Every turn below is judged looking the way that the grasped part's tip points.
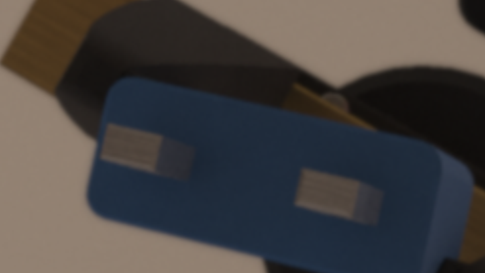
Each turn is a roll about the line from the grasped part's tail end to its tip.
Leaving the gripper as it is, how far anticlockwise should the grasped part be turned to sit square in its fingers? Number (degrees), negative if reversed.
18
